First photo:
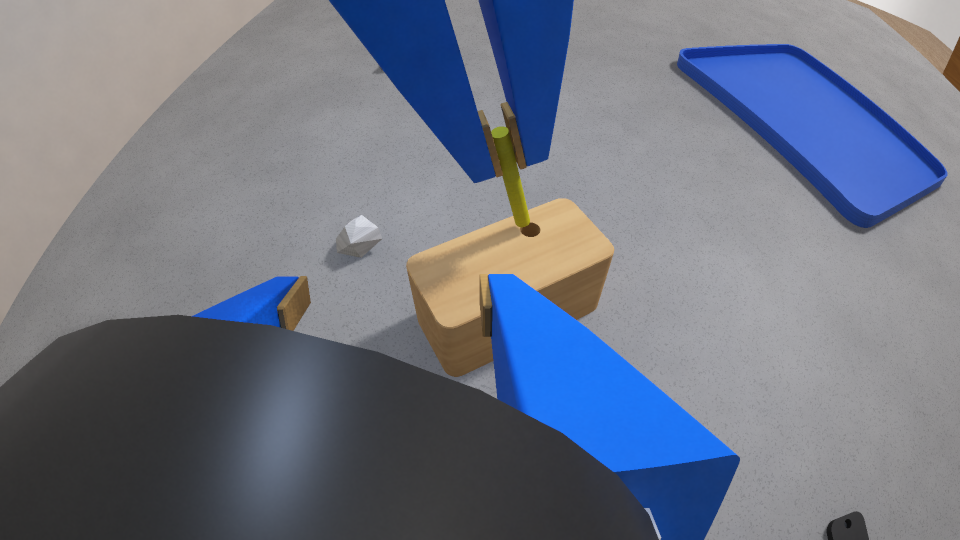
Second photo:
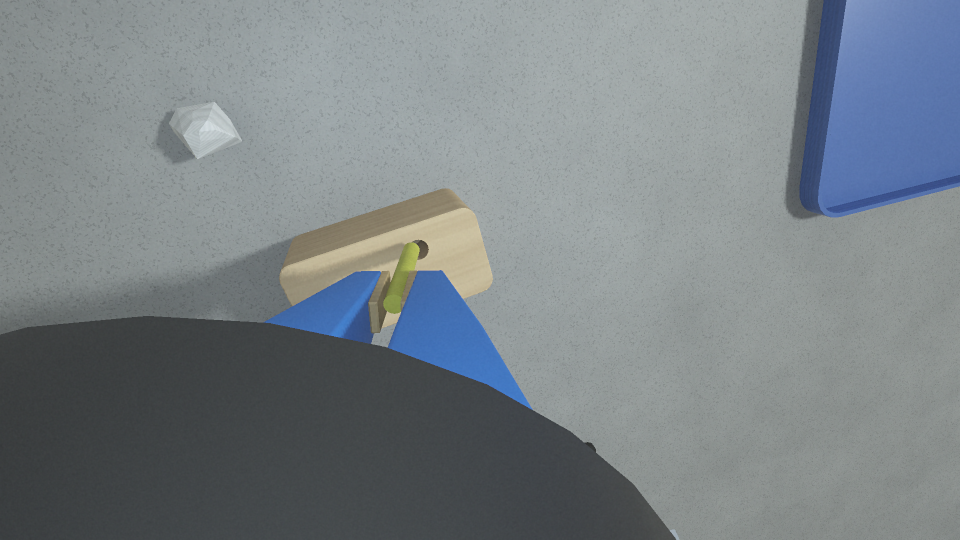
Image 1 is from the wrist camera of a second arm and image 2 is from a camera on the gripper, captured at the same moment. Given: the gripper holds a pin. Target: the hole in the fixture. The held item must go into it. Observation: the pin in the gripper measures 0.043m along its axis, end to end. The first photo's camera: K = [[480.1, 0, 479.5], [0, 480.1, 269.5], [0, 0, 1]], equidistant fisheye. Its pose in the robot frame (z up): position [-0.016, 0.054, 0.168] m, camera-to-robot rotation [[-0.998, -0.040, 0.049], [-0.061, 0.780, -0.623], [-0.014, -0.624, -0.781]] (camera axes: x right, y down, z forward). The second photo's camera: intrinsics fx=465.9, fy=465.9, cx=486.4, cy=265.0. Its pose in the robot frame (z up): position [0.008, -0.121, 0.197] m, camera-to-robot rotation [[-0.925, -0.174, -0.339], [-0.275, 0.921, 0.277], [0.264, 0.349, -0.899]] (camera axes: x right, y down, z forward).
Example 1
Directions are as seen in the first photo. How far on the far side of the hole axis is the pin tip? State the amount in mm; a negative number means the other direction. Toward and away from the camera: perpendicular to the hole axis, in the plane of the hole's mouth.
0.4
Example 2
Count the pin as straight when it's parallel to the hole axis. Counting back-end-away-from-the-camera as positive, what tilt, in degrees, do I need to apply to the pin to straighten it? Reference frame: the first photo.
5 degrees
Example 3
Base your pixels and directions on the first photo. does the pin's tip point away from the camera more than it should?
yes
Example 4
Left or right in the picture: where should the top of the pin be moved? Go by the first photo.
Right
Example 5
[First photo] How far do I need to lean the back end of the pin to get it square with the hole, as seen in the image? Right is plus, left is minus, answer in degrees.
12°
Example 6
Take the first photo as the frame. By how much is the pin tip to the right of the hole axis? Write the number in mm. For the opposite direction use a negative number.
-3.1
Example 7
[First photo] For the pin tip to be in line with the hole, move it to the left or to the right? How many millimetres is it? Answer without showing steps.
3.1 mm right
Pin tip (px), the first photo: (522, 221)
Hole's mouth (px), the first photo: (530, 229)
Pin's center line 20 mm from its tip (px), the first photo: (513, 184)
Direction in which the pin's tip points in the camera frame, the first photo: [0.23, 0.56, 0.79]
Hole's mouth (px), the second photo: (418, 249)
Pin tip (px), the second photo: (411, 249)
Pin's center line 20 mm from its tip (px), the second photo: (404, 271)
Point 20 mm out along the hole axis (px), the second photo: (426, 269)
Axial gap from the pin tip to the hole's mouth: 3.6 mm
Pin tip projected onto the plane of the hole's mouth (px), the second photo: (410, 246)
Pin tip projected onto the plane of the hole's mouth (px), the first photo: (522, 228)
